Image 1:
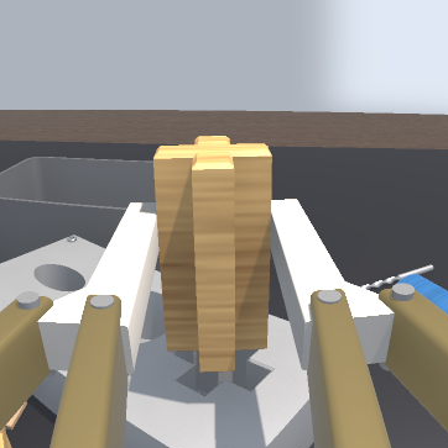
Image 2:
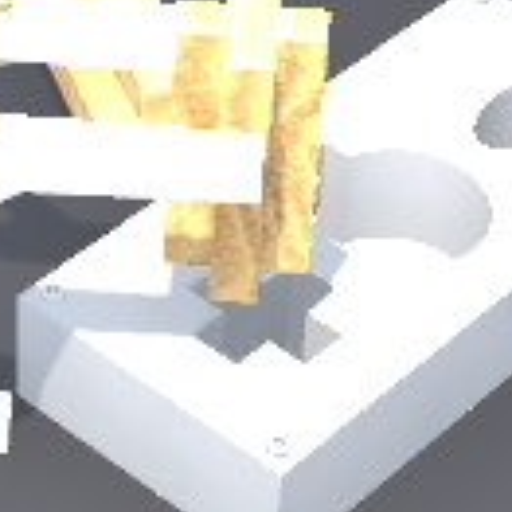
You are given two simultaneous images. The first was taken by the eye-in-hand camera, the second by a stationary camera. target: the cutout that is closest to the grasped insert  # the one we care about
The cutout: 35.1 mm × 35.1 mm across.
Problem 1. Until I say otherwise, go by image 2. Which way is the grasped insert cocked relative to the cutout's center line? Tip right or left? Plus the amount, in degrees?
0 degrees
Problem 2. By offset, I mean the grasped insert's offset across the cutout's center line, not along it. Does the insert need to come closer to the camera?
Yes.
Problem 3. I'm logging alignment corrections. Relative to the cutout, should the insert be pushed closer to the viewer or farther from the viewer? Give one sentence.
It should be pushed closer to the viewer.
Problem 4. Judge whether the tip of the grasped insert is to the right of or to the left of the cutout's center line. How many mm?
left, 7.7 mm
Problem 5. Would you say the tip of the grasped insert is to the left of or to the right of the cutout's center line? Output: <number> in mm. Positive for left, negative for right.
7.7
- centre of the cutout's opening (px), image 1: (220, 360)
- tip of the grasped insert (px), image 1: (216, 343)
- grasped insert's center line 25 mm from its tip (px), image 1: (215, 280)
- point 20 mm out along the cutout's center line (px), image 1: (220, 317)
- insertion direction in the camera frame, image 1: [0.02, 0.97, 0.23]
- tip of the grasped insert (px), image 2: (235, 255)
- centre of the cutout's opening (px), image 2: (265, 308)
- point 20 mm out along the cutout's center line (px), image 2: (271, 243)
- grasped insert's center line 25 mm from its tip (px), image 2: (241, 171)
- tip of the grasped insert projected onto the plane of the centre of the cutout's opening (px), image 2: (232, 302)
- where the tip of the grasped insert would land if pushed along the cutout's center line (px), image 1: (217, 374)
